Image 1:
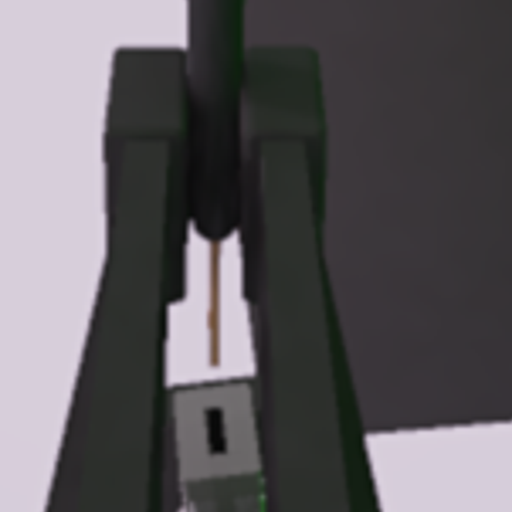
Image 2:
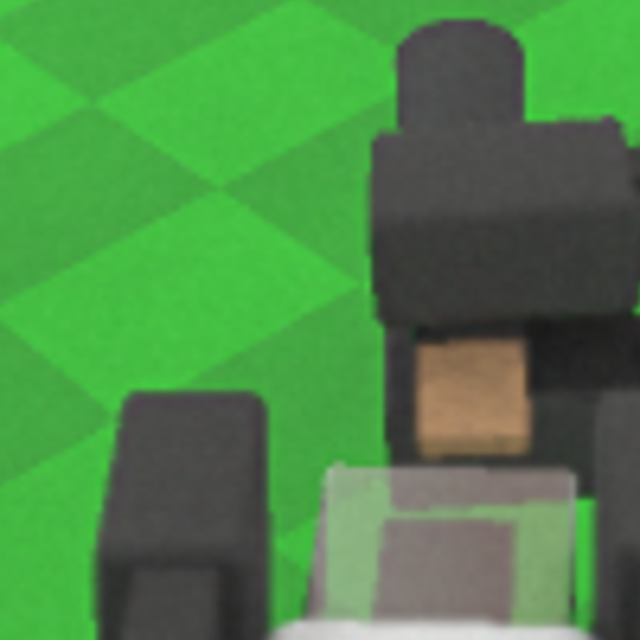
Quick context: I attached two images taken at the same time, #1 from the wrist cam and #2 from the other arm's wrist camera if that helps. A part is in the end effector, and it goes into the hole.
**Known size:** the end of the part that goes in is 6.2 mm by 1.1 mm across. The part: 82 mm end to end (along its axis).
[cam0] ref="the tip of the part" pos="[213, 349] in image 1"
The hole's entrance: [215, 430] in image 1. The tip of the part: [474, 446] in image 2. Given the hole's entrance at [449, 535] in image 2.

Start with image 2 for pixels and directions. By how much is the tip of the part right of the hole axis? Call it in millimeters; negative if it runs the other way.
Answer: 1.0
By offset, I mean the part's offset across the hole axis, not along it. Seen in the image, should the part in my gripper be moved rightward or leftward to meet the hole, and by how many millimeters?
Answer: Leftward, 1.0 mm
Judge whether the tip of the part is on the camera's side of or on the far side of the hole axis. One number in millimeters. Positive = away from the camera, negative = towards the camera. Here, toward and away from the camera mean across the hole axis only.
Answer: 0.8
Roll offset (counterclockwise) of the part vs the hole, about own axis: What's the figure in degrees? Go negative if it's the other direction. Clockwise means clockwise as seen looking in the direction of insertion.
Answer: -3
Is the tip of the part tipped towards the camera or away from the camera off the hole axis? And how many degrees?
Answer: towards, 6°
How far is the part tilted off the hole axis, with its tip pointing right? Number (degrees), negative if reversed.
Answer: 2
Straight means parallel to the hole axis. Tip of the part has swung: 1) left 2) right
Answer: 2
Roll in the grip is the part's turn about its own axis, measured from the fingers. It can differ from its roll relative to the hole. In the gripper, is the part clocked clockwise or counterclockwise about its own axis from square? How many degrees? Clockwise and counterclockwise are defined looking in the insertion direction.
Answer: counterclockwise, 2°
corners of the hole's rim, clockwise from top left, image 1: [203, 408], [222, 406], [228, 453], [208, 455]
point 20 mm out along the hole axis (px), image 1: [195, 278]
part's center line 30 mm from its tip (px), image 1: [215, 84]
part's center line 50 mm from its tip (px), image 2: [464, 178]
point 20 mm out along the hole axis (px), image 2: [464, 365]
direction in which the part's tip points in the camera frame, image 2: [0.00, 0.36, -0.93]
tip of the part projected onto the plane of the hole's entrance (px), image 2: [467, 550]
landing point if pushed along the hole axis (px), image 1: [224, 435]
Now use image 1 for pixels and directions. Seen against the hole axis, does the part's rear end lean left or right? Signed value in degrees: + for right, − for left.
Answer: 6
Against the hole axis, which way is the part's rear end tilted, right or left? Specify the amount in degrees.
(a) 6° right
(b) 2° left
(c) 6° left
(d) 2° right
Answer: a
